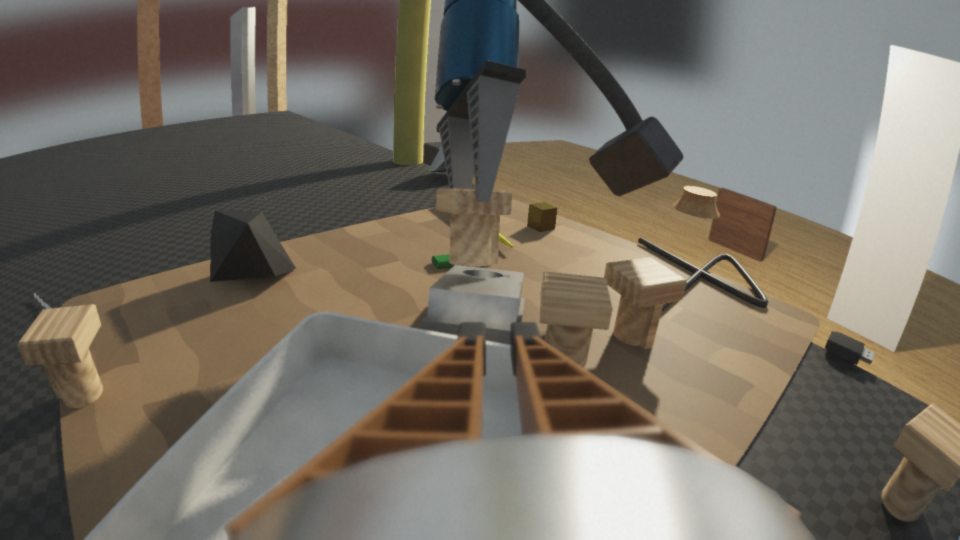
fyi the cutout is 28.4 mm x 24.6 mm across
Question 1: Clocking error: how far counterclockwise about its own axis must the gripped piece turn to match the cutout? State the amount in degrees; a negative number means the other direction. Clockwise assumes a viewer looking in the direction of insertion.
-26
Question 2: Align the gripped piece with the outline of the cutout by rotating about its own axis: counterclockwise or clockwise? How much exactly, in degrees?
Clockwise, 26°
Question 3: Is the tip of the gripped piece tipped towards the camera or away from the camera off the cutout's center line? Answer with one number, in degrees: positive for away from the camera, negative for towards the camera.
-1
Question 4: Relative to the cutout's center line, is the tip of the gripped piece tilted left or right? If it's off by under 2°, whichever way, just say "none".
Right
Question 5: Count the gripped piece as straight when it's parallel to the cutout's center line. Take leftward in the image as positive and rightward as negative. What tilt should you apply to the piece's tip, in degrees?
3°
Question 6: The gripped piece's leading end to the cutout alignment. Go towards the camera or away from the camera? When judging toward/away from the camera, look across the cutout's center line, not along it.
Away
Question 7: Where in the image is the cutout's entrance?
(483, 273)
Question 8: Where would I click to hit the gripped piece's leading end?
(470, 263)
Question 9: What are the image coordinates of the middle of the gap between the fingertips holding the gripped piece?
(471, 208)
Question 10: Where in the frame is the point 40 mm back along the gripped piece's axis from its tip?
(472, 192)
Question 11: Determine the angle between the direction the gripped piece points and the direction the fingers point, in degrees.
16°
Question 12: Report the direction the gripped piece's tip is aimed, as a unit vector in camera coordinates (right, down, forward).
[-0.04, 0.99, 0.15]
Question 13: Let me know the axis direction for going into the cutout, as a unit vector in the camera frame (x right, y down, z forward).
[-0.09, 0.98, 0.17]
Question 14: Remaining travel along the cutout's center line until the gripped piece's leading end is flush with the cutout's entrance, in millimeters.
7.8 mm
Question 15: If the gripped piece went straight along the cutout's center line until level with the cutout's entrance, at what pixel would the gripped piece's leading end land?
(468, 276)
